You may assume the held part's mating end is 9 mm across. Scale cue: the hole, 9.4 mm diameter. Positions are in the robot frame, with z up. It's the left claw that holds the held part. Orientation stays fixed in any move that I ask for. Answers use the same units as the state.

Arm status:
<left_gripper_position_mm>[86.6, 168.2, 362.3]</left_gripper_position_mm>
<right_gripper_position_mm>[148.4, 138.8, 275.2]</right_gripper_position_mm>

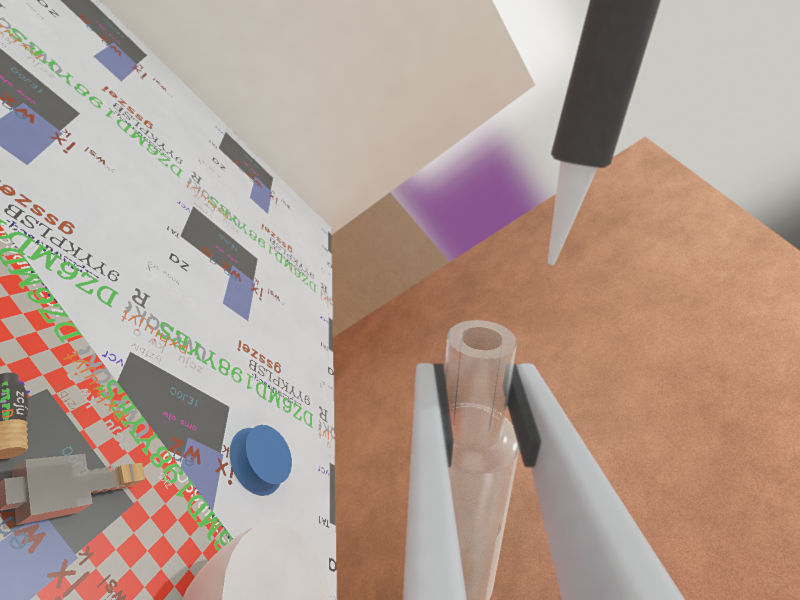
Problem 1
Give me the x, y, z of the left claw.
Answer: [86.6, 168.2, 362.3]
